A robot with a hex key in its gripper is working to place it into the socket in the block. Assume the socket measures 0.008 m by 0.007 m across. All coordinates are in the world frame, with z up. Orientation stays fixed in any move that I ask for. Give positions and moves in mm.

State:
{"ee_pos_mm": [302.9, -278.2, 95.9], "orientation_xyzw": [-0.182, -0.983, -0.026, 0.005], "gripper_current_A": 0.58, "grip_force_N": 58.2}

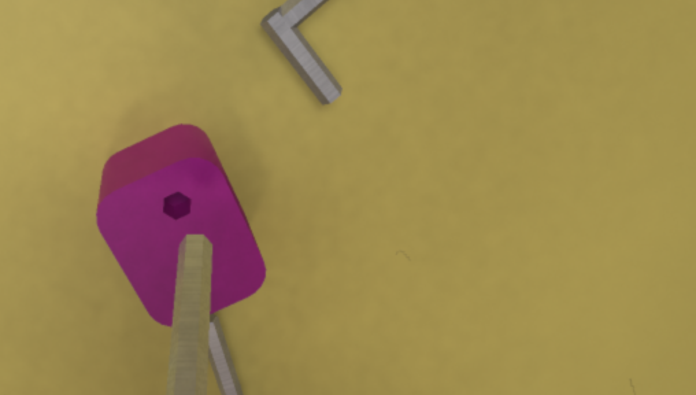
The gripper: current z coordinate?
95.9
